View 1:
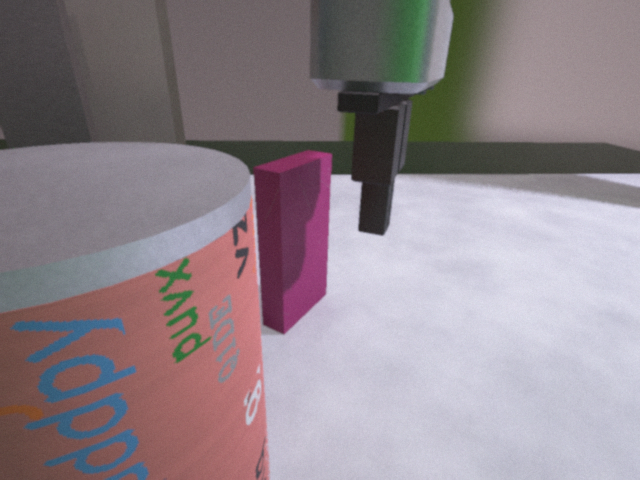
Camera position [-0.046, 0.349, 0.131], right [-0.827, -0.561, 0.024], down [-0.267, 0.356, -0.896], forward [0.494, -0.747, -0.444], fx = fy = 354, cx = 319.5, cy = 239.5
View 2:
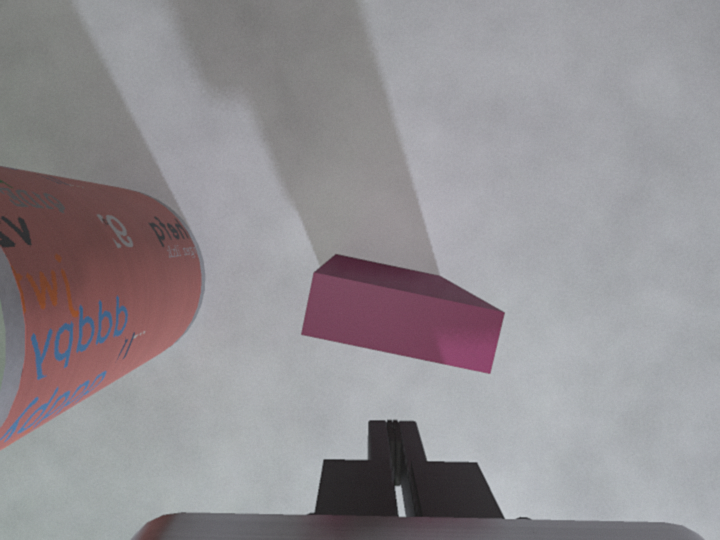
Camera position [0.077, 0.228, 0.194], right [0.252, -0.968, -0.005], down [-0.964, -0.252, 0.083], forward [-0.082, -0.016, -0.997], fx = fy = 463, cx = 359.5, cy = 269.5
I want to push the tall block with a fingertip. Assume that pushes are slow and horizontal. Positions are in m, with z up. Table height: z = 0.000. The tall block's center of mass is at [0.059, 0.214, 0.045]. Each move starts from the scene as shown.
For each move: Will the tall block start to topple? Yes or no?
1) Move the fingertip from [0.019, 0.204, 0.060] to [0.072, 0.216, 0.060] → Yes
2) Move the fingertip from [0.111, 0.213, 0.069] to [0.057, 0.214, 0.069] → Yes
